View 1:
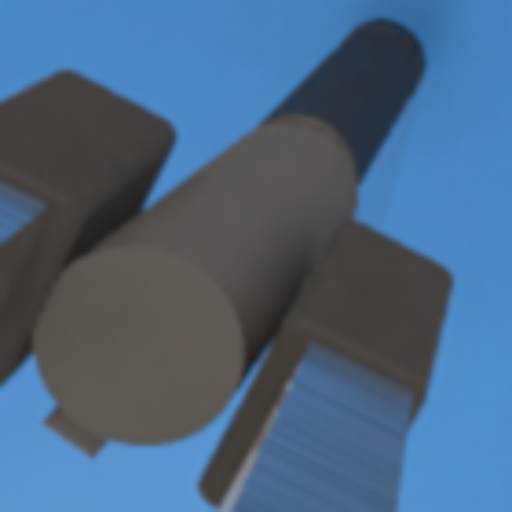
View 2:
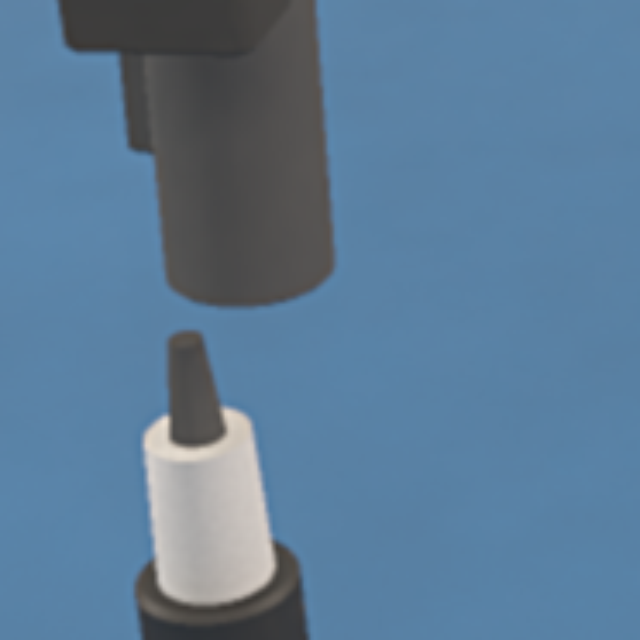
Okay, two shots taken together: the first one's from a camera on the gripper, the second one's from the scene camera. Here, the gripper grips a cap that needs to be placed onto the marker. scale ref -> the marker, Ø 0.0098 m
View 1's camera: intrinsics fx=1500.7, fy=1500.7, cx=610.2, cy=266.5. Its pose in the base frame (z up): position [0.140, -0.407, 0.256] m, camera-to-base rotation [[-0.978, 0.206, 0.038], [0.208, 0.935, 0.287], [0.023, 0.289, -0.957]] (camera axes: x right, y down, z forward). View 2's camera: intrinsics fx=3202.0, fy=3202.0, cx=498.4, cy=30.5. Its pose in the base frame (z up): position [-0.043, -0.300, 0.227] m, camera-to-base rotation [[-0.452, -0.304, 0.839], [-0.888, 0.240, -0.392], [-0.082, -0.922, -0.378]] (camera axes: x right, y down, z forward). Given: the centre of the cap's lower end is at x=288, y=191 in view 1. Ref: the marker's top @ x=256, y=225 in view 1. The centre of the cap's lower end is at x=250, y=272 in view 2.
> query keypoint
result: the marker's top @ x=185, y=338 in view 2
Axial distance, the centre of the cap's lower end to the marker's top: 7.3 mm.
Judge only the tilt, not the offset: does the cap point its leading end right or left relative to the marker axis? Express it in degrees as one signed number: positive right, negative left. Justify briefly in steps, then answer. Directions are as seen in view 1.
Leading end at x=288, y=191
30 mm back along its center line: x=212, y=270
If it were straight, that would be at x=218, y=284
The difference has a component of 4.8 px left
At about 12.94 px/mm, that's 4.8 / 12.94 = 0.4 mm
Its rear end leans asin(0.4 / 30) = 1° that way, so its leading end points right
=> 1
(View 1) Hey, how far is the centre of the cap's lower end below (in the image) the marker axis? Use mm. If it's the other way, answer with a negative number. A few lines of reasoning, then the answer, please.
Leading end at x=288, y=191, marker at x=256, y=225
Gap along the axis ≈ 7.3 mm
Pushed straight on, it lands at x=301, y=174
Its miss has a component of 51.2 px up in the image
Scale that way ≈ 9.52 px/mm
Offset = 51.2 / 9.52 = 5.4 mm
=> -5.4
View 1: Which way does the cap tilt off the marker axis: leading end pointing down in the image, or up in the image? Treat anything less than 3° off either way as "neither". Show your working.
Leading end at x=288, y=191
30 mm back along its center line: x=212, y=270
If it were straight, that would be at x=218, y=284
The difference has a component of 13.6 px up in the image
At about 12.33 px/mm, that's 13.6 / 12.33 = 1.1 mm
Its rear end leans asin(1.1 / 30) = 2° that way, so its leading end points down in the image
=> neither
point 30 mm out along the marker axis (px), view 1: x=183, y=320
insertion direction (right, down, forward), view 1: [-0.02, -0.29, 0.96]
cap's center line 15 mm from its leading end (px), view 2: x=235, y=98
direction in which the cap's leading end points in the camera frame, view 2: [0.05, 0.93, 0.36]
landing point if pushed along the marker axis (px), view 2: x=260, y=352
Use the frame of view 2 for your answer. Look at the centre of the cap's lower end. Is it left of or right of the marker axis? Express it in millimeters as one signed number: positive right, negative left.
5.9
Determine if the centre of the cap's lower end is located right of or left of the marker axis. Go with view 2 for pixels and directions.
right
